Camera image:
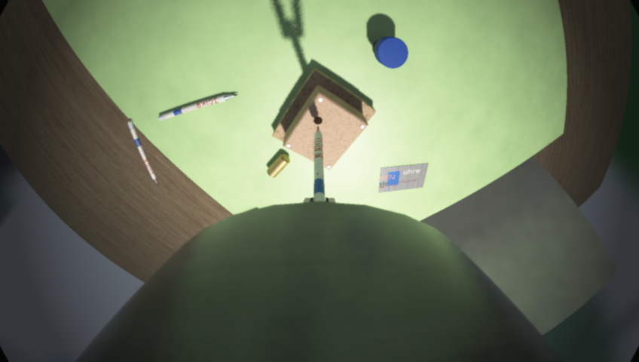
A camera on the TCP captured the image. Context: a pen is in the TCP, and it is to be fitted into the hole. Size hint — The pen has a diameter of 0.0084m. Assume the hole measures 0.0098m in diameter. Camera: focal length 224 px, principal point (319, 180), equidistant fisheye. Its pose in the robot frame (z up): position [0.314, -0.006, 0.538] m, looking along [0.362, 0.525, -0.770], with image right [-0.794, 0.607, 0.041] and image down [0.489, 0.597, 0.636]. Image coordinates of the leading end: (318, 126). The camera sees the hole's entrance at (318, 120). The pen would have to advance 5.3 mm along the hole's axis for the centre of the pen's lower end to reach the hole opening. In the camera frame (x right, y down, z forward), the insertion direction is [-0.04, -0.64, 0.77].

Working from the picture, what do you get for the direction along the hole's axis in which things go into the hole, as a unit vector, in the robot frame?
[0.00, 0.00, -1.00]

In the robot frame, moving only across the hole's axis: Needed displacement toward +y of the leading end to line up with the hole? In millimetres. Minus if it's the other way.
-3

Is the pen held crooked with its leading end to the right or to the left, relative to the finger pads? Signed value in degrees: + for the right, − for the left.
-1

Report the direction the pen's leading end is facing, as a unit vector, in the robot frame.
[-0.06, -0.03, -1.00]

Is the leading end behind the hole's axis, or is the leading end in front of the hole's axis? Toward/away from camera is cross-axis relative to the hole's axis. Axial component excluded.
Behind

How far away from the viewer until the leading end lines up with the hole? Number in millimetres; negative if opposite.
-4

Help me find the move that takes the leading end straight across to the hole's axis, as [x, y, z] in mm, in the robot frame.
[-2.9, -3.3, 0.0]

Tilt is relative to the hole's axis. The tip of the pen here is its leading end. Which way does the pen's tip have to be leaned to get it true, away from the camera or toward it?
Away

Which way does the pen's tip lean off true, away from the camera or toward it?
Toward

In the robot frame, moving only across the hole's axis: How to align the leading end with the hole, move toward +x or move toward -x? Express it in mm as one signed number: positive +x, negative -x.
-3
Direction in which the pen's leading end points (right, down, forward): [-0.01, -0.68, 0.73]
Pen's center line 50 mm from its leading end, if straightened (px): (320, 150)
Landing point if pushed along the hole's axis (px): (317, 124)
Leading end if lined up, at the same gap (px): (318, 122)
